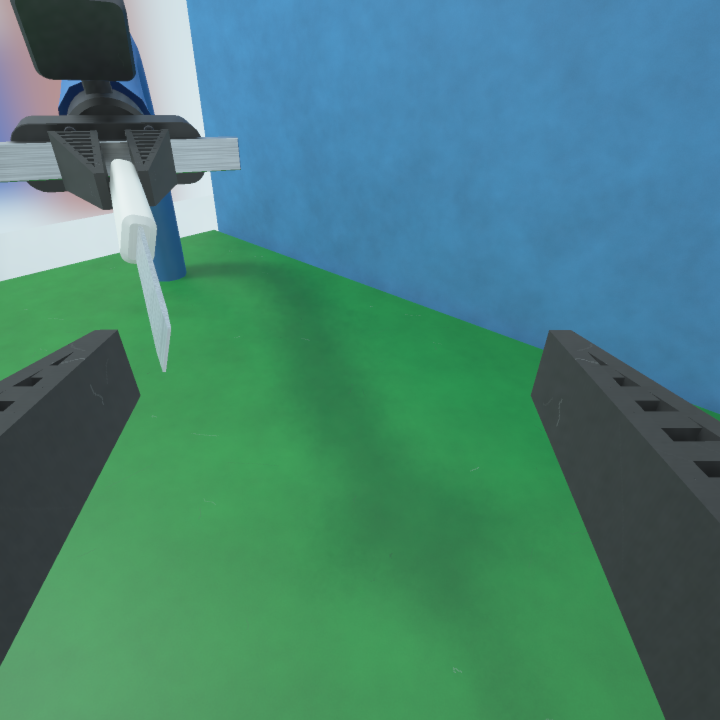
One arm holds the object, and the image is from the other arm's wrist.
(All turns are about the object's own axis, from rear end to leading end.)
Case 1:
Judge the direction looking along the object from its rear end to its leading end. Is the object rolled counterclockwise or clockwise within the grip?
Counterclockwise

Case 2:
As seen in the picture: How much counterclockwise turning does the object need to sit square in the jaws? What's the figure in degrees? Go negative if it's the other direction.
16
